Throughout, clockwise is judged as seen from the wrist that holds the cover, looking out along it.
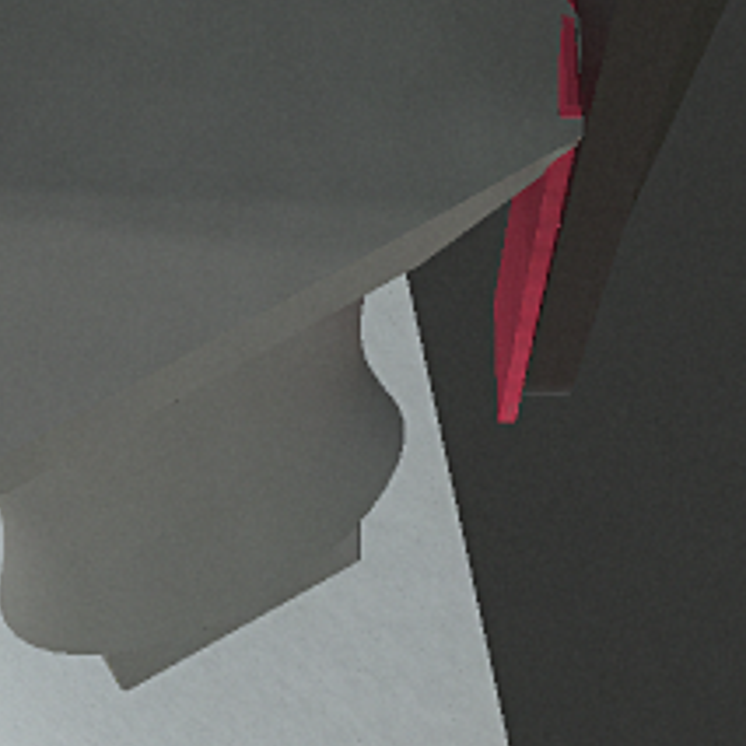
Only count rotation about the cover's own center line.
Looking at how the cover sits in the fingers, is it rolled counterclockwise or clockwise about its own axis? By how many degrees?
counterclockwise, 30 degrees
